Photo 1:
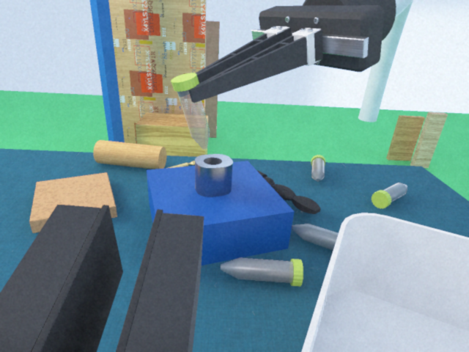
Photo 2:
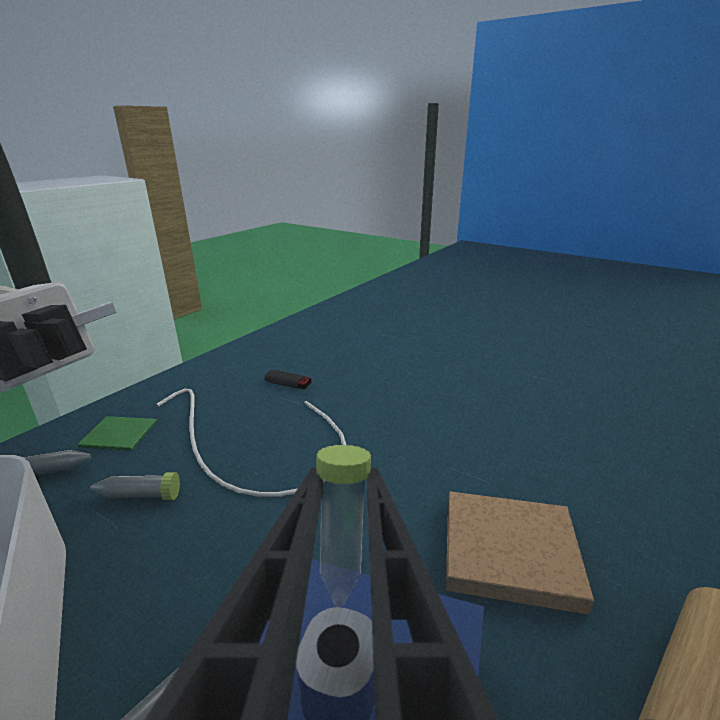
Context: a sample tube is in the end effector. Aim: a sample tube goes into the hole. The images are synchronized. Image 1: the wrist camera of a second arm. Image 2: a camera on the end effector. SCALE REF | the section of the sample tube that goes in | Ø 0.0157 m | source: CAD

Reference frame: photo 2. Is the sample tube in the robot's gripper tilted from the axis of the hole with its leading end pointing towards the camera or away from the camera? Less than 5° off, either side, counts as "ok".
towards

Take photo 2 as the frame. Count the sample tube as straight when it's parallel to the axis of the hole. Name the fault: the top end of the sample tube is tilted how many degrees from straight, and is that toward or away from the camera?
17 degrees away from the camera

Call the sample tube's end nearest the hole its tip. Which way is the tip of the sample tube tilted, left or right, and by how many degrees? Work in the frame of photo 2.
Left, 4 degrees

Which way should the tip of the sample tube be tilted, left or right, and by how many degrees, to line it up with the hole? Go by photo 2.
Right, 4 degrees

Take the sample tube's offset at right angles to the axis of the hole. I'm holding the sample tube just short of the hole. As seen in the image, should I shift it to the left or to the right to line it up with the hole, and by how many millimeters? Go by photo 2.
To the left, 1.2 mm

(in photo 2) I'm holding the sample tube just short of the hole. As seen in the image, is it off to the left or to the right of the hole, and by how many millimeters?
To the right, 1.2 mm

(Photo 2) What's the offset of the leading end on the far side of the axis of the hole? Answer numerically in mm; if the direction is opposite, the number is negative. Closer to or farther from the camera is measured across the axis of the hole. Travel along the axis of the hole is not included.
+8.0

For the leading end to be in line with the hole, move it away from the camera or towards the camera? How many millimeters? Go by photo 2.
8.0 mm towards
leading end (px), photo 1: [204, 148]
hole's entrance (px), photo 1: [212, 161]
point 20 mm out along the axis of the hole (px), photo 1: [213, 139]
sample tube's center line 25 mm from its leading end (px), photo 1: [197, 121]
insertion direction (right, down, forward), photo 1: [-0.05, 0.89, 0.44]
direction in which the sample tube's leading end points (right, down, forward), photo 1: [0.20, 0.81, 0.55]
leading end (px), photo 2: [339, 603]
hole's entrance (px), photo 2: [338, 645]
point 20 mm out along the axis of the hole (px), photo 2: [336, 612]
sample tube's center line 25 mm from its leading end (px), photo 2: [341, 544]
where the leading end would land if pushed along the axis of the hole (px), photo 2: [340, 624]
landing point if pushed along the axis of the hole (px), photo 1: [204, 162]

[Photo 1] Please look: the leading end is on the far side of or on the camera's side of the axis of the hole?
camera's side

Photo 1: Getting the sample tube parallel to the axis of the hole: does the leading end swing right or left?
left

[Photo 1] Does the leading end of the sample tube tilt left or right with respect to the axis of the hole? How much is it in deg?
15° right
